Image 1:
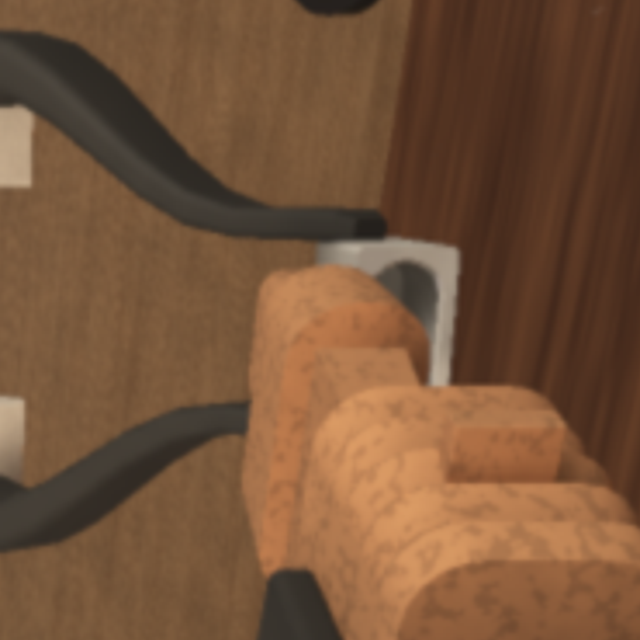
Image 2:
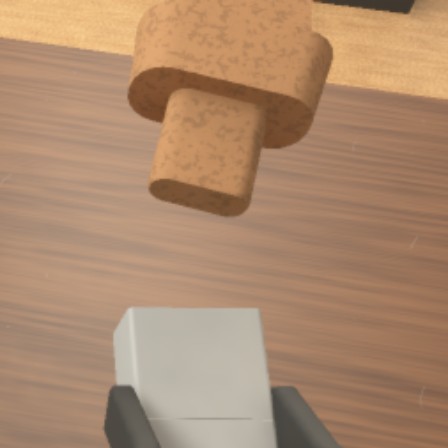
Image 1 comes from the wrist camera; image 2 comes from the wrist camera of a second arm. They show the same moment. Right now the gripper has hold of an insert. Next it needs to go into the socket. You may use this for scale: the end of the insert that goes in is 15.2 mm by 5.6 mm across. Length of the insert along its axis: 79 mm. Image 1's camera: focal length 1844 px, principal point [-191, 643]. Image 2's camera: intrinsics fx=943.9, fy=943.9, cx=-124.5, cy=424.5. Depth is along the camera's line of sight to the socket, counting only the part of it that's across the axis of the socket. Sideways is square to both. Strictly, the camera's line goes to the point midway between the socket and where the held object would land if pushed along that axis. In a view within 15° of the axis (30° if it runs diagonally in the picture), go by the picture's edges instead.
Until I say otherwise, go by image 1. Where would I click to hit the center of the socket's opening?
[401, 341]
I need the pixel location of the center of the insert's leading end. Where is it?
[278, 334]
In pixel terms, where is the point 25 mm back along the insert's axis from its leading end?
[330, 435]
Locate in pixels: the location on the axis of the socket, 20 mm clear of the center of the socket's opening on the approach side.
[447, 359]
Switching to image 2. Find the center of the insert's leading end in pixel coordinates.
[197, 198]
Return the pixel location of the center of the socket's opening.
[184, 322]
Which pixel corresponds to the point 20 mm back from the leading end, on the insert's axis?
[221, 94]
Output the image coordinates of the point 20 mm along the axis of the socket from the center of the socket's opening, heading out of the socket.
[173, 213]
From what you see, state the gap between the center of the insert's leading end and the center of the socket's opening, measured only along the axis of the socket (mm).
13.0
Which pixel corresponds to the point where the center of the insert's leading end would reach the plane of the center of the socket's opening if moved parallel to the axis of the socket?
[206, 276]
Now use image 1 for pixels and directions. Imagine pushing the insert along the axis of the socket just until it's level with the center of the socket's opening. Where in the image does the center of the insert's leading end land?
[259, 324]
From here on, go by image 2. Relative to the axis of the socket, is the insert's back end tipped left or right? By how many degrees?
15.0° right
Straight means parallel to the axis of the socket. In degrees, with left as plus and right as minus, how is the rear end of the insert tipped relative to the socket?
-15.0°
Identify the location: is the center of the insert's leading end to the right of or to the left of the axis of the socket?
right
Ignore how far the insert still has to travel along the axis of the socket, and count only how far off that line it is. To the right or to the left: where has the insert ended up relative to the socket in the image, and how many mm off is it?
To the right, 3.8 mm
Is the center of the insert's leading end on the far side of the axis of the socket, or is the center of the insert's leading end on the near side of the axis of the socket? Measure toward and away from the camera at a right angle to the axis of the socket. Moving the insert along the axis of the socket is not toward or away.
near side
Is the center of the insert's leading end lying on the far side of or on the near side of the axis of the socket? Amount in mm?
15.6 mm to the near side
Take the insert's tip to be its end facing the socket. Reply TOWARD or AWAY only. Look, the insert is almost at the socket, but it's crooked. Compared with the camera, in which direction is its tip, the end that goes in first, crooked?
TOWARD
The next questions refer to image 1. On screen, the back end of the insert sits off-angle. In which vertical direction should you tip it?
Up
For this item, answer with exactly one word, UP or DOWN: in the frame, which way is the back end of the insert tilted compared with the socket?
DOWN
